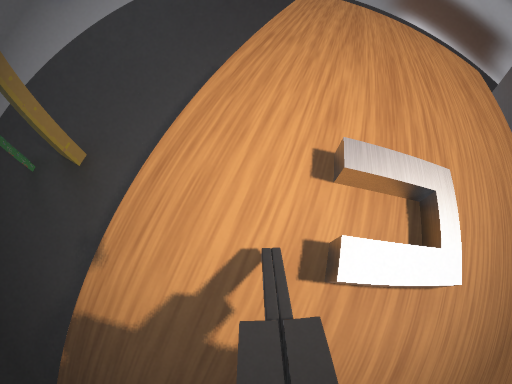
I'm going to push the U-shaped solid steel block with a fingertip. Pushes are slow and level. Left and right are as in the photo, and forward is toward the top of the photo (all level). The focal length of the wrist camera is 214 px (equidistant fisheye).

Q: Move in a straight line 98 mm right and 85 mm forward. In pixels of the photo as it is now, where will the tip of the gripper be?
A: (377, 148)

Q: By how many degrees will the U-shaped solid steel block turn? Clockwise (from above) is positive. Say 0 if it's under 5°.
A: 27

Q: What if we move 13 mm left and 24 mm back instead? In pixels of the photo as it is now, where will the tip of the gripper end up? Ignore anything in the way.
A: (250, 290)

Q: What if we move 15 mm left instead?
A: (246, 253)

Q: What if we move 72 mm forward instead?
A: (268, 156)
